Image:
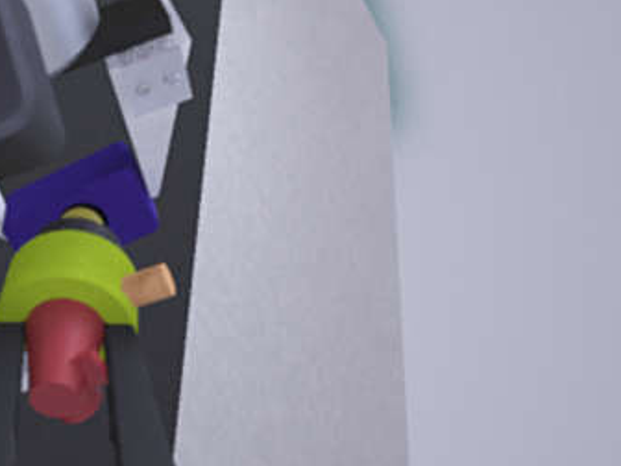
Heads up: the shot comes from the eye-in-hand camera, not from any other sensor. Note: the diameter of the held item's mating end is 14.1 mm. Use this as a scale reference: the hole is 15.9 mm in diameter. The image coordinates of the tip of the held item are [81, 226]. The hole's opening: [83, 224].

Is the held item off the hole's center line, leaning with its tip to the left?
No

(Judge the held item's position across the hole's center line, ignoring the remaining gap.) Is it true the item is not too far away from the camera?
Yes

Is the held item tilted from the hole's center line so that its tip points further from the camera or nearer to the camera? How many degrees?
Further, 1°
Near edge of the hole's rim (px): [82, 204]
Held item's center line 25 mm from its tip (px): [74, 273]
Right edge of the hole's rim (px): [106, 223]
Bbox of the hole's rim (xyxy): [60, 204, 105, 243]
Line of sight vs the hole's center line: 33°
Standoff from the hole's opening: 12.7 mm
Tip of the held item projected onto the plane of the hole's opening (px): [80, 205]
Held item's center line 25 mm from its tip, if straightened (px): [83, 274]
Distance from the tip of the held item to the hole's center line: 7.7 mm
